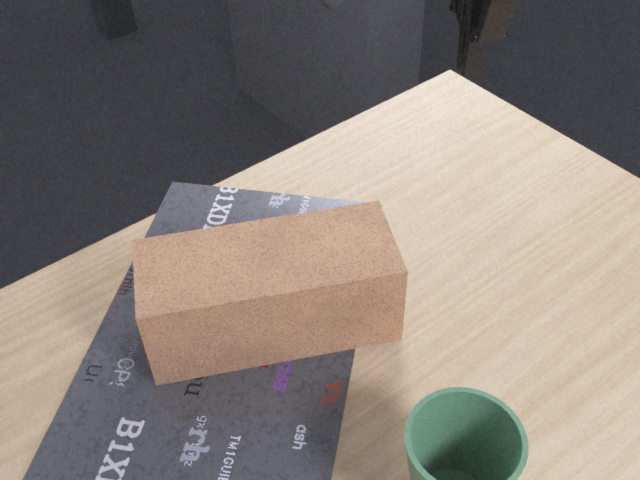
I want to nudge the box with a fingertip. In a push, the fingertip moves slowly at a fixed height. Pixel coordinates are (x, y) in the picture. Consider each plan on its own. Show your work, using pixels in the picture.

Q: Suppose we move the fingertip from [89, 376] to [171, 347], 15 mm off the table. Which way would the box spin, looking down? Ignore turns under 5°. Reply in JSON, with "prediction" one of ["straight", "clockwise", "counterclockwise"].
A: Center of mass: [270, 290]
Looking along the push, its line passes 1 mm right of the center of mass.
That leaves almost no lever to turn it.
Answer: {"prediction": "straight"}

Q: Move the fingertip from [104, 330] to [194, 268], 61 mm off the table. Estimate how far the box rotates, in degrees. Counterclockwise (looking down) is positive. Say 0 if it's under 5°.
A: Center of mass: [270, 290]
Looking along the push, its line passes 42 mm left of the center of mass.
Pushing on the left turns it clockwise.
Answer: -10

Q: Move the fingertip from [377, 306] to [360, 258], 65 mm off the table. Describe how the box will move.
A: Center of mass: [270, 290]
Looking along the push, its line passes 68 mm right of the center of mass.
Pushing on the right turns it counterclockwise.
Answer: It slides, and turns counterclockwise by about 15° (seen from above).
